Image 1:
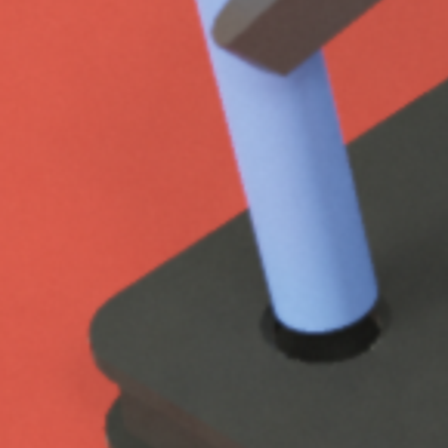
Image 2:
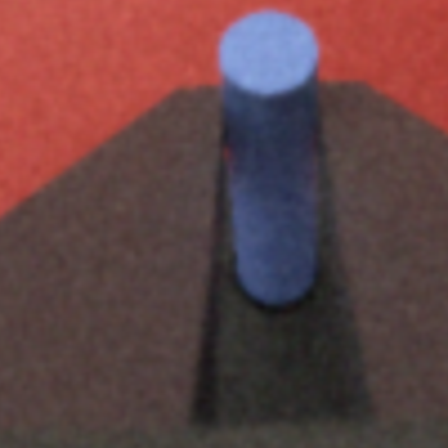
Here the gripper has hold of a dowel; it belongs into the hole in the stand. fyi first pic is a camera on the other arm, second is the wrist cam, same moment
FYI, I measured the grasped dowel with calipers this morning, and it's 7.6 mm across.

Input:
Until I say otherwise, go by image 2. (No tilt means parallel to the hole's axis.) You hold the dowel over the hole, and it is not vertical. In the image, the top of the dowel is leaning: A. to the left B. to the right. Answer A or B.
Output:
B

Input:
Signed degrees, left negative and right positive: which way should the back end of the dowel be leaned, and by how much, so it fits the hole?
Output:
-3.4°

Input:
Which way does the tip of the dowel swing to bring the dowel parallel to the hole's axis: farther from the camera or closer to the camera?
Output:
Farther

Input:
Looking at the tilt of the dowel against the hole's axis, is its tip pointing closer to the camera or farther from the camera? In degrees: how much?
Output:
Closer, 4.9 degrees

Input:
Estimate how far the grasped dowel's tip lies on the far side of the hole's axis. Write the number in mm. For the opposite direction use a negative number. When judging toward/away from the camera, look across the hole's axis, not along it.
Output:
-0.2
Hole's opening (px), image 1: (325, 320)
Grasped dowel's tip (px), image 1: (326, 298)
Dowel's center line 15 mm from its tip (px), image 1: (287, 136)
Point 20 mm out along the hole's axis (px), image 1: (302, 105)
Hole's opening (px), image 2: (277, 273)
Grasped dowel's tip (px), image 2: (276, 267)
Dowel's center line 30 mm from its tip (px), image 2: (270, 107)
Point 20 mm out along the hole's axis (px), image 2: (264, 195)
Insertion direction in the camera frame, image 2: [0.08, 0.58, 0.81]
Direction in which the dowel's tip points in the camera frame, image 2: [0.04, 0.66, 0.75]
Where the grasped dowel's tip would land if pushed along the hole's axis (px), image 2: (278, 275)
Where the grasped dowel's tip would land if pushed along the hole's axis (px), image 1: (328, 320)
